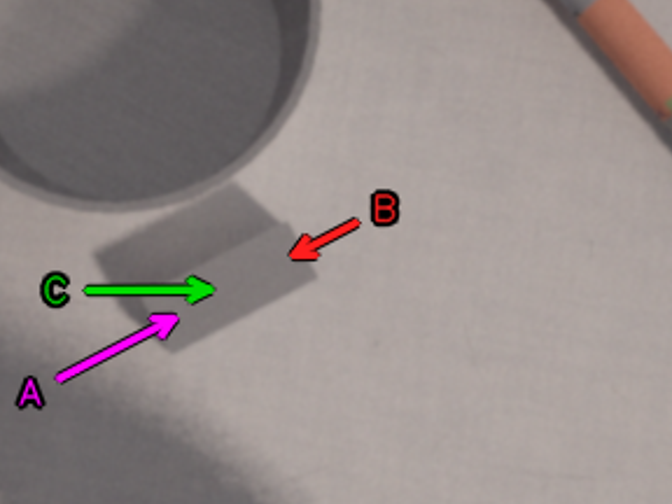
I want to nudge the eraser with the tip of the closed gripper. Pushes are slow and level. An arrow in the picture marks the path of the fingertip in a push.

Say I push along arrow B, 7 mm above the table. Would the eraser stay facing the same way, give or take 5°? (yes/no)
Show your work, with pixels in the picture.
The push goes from [355, 223] to [294, 255].
In the picture, it goes mostly left.
The center of mass is at [230, 289].
The push's line passes through the center of mass.
Pushing left, through the center of mass, slides it with almost no turn.
Answer: yes
